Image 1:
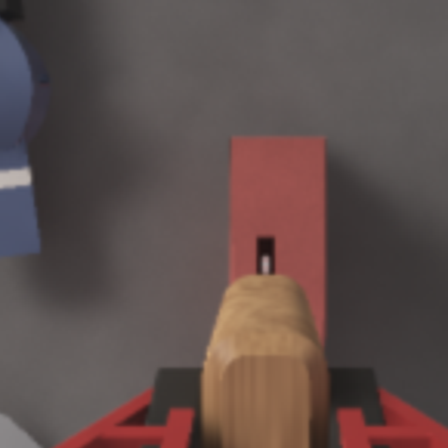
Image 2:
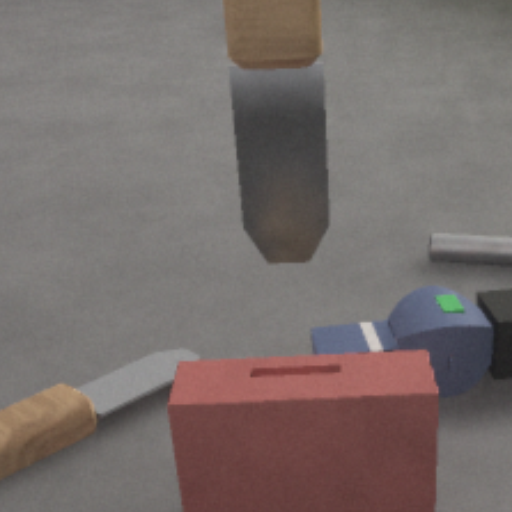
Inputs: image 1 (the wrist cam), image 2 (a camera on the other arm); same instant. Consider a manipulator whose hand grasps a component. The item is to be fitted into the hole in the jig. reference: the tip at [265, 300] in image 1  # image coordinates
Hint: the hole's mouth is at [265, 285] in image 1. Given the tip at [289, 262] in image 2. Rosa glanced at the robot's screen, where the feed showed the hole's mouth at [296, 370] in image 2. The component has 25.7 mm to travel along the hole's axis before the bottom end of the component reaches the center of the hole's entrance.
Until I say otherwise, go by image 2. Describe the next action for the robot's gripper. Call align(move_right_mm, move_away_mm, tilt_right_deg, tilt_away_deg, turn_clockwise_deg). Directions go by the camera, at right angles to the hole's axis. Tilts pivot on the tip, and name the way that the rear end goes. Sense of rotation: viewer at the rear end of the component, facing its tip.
align(0.0, 0.0, 0, 0, 0)

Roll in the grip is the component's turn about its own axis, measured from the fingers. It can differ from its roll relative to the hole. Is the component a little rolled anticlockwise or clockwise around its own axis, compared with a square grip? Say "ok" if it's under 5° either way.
ok

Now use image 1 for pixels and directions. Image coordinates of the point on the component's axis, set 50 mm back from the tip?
[265, 340]

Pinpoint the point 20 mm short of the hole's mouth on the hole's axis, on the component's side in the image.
[265, 296]

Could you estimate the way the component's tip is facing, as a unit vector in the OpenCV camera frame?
[0.00, -0.14, 0.99]

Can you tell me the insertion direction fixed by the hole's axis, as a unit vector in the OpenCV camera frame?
[0.00, -0.14, 0.99]

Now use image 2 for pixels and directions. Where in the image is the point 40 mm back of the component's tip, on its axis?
[275, 59]

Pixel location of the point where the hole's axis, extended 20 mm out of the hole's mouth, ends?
[290, 287]

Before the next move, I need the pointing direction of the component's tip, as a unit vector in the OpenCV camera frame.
[0.03, 0.87, 0.50]

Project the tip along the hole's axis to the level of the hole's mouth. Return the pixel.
[296, 370]

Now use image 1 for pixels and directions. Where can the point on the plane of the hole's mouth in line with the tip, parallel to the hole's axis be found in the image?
[265, 285]
